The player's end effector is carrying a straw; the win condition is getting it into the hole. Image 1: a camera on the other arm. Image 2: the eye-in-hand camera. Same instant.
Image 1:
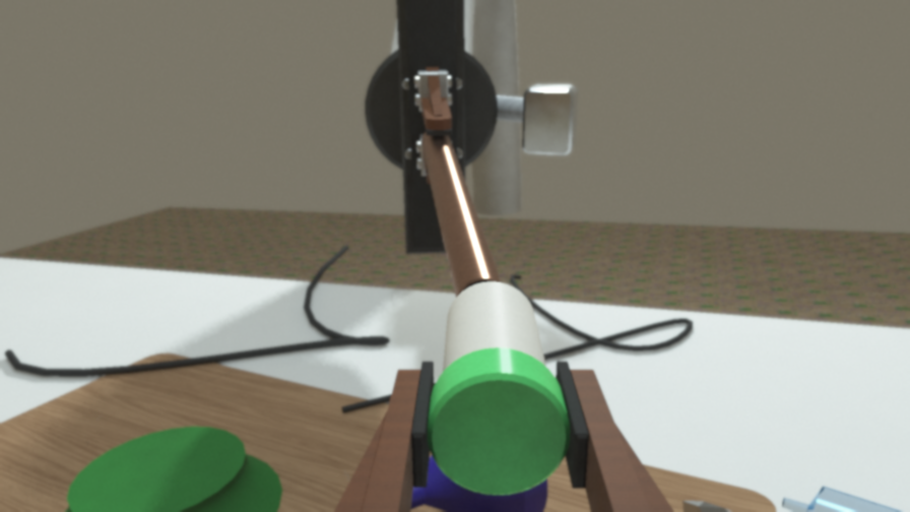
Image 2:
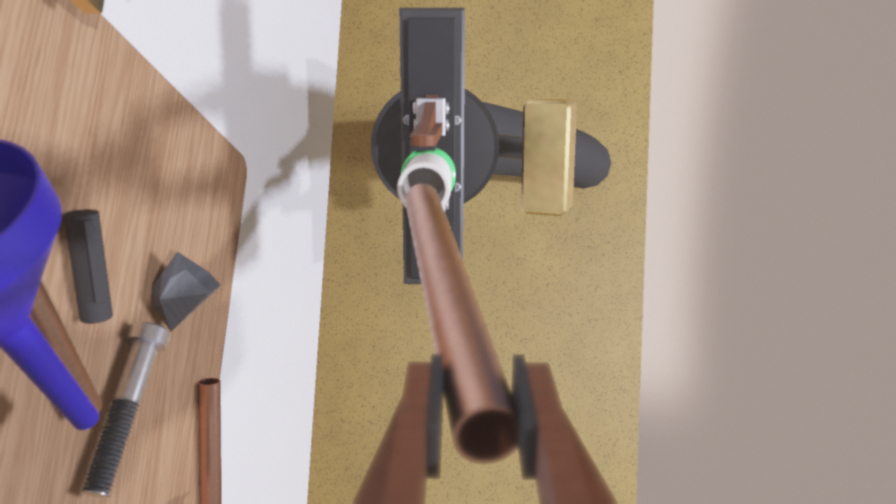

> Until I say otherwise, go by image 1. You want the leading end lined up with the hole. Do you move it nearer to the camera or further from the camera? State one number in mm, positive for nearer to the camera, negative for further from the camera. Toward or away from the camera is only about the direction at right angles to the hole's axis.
0
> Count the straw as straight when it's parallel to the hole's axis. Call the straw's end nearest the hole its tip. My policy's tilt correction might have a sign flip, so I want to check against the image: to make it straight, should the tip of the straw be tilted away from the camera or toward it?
The tip should be tilted toward the camera.
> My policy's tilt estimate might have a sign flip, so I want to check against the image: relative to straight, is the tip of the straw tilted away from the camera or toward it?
The tip is tilted away from the camera.
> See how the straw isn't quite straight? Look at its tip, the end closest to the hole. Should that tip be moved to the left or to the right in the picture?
Left
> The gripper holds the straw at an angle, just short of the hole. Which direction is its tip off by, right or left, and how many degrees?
Right, 7 degrees
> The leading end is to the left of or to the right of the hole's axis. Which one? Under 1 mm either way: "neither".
left
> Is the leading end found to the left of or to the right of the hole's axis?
left
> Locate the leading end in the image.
[481, 299]
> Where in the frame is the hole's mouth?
[490, 322]
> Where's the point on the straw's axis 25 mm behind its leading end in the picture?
[467, 249]
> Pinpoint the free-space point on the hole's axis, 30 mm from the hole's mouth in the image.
[487, 270]
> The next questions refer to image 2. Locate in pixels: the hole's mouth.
[423, 189]
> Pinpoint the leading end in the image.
[422, 200]
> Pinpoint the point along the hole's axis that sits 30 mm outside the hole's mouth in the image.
[418, 205]
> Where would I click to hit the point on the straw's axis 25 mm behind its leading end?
[429, 226]
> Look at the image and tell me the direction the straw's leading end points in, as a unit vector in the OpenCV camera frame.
[-0.12, -0.38, 0.92]
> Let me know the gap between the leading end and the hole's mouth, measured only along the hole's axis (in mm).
12
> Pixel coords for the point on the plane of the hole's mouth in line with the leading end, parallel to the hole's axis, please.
[424, 194]
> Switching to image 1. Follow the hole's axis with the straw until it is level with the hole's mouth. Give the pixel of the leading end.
[482, 321]
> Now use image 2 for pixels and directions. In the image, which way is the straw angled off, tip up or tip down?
Tip up
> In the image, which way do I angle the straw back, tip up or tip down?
Tip down
